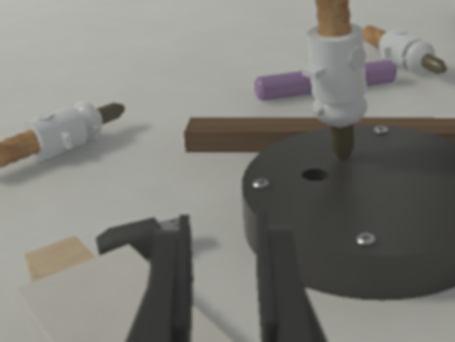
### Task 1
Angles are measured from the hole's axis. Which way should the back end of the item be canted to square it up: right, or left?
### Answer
It should be canted right.
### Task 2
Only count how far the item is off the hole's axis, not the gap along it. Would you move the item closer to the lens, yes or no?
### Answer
Yes
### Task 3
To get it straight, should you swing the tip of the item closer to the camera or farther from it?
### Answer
closer
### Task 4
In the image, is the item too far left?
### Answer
No
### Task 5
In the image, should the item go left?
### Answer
Yes
